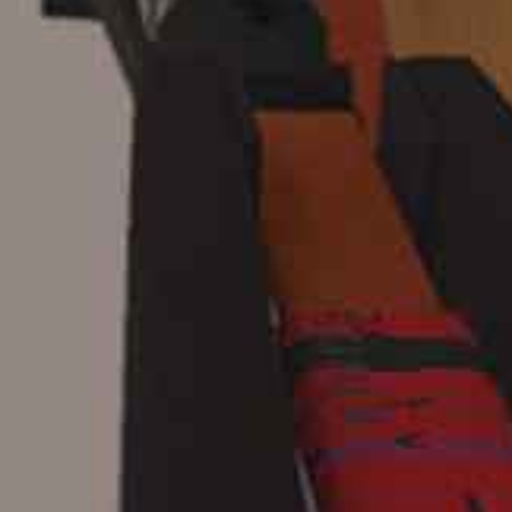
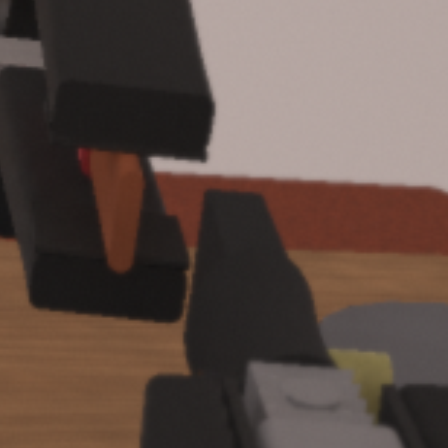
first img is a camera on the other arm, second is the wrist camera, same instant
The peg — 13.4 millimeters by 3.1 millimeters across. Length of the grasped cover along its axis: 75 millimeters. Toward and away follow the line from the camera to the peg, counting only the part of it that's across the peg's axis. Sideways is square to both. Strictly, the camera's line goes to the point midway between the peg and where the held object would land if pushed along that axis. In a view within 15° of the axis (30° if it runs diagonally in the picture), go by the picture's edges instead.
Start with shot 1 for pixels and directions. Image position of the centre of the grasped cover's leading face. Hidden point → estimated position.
x=295, y=227

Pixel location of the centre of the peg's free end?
x=289, y=127

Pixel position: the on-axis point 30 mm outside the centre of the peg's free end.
x=244, y=5

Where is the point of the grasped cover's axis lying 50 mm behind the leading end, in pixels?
x=240, y=35

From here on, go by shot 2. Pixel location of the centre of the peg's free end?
x=126, y=222

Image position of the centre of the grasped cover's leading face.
x=224, y=256

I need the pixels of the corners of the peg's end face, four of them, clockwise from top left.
x=121, y=171, x=145, y=174, x=130, y=272, x=106, y=269

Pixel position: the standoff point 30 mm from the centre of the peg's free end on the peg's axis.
x=146, y=314

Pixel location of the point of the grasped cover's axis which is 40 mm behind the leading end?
x=275, y=405

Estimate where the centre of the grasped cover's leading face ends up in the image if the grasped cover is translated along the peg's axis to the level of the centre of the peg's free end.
x=220, y=246

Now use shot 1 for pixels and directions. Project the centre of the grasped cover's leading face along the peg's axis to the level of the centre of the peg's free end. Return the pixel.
x=301, y=245

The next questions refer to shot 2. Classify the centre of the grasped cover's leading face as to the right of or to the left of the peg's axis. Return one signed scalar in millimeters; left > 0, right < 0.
-10.6

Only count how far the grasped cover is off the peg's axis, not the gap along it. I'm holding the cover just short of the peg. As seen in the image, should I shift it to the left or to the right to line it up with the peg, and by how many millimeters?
To the left, 10.6 mm

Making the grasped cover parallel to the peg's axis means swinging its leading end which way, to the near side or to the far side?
far side

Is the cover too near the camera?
No

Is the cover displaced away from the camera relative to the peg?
Yes
